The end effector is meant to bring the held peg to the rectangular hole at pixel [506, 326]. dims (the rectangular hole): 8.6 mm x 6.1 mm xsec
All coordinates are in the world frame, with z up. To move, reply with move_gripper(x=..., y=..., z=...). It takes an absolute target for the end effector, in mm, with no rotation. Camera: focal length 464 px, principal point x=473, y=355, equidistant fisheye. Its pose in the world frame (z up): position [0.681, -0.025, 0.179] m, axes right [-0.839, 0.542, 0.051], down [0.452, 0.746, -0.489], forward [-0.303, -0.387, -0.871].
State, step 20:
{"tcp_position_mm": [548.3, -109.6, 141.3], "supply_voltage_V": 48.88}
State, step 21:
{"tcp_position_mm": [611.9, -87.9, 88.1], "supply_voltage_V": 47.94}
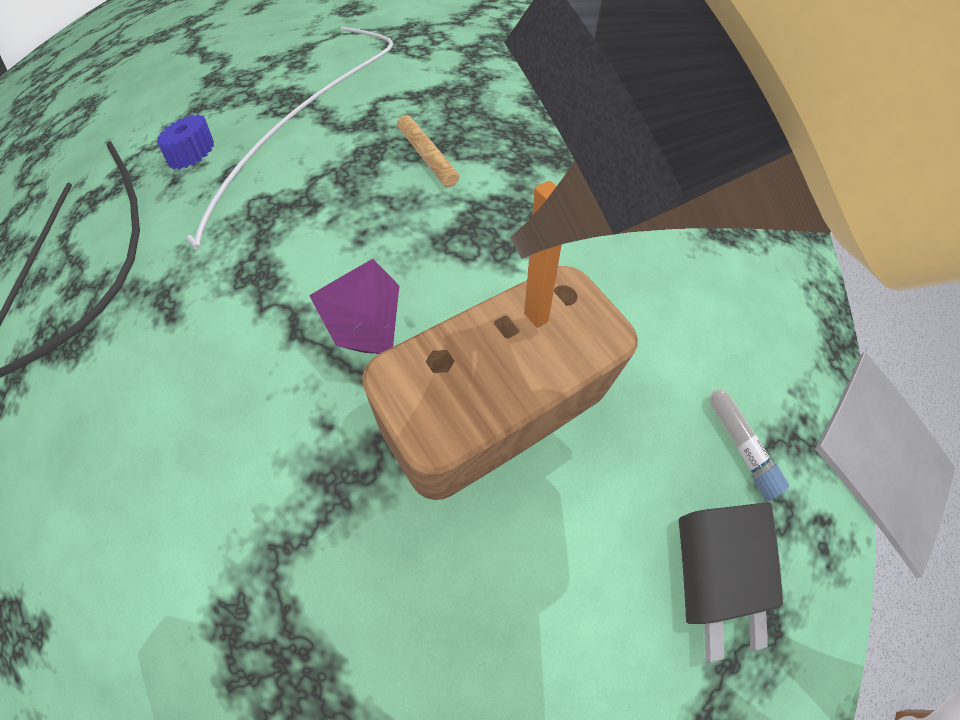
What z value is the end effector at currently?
88.1
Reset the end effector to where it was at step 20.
move_gripper(x=548.3, y=-109.6, z=141.3)
